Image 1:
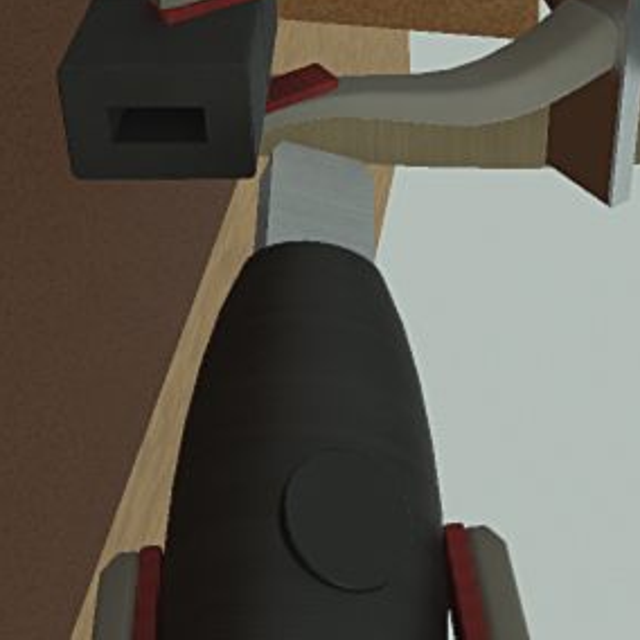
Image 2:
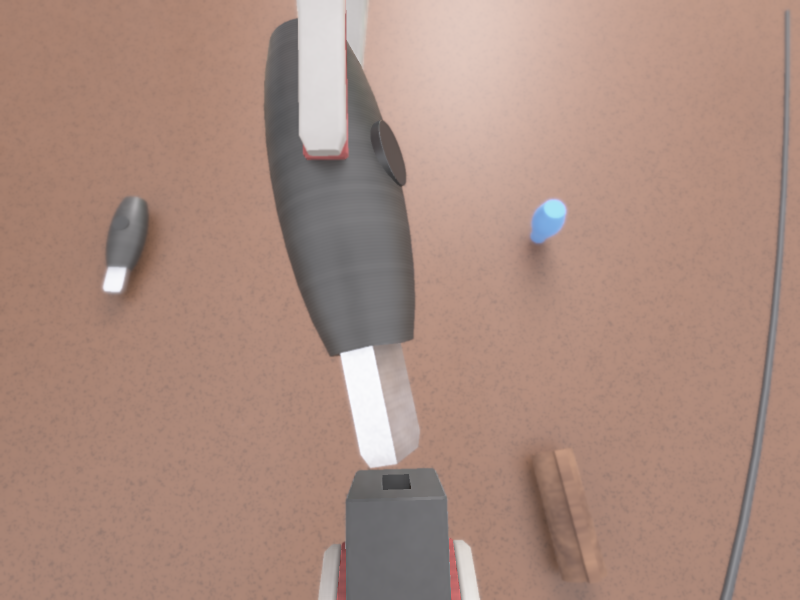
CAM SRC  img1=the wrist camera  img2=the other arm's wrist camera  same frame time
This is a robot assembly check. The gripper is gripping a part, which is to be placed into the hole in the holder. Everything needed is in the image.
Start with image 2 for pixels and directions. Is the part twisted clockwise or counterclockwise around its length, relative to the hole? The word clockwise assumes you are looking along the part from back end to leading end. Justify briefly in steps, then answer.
Across its leading end, its midline runs from (383, 458) to (408, 455)
Matched to the hole, that would run from (382, 460) to (409, 453)
So it's rolled about 21° clockwise
Answer: clockwise
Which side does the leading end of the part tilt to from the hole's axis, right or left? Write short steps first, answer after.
Leading end at (395, 456)
30 mm back along its center line: (356, 271)
If it were straight, that would be at (391, 267)
The difference has a component of 34.4 px left
At about 6.09 px/mm, that's 34.4 / 6.09 = 5.6 mm
Its back end leans asin(5.6 / 30) = 11° that way, so its leading end points right
Answer: right
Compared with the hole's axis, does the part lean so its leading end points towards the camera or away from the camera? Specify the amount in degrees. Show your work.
If it were straight, the part would be seen about 80° from end-on
It's seen about 80° from end-on
Its back end leans 80 - 80 = 0°
Answer: 0 deg
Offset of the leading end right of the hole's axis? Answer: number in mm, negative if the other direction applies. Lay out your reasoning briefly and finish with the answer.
Leading end at (395, 456), hole at (395, 481)
Gap along the axis ≈ 8.3 mm
Pushed straight in, it lands at (396, 513)
Its miss has a component of 0.3 px right
Scale that way ≈ 5.73 px/mm
Offset = 0.3 / 5.73 = 0.1 mm
Answer: 0.1
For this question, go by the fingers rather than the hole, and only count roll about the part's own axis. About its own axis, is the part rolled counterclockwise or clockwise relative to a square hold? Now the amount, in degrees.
clockwise, 20 deg
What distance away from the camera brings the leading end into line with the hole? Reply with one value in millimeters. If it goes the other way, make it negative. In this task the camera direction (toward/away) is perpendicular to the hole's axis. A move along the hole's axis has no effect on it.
20.7
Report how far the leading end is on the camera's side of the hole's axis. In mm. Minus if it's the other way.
20.7
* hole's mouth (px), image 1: (157, 125)
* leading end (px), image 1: (316, 162)
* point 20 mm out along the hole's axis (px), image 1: (126, 226)
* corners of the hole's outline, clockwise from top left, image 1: (106, 107), (204, 106), (207, 143), (111, 143)
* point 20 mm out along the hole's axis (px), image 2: (393, 378)
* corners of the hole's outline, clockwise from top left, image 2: (382, 474), (408, 474), (411, 489), (380, 489)
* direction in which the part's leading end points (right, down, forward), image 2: [0.21, 0.97, -0.13]
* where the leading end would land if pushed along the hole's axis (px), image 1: (318, 124)
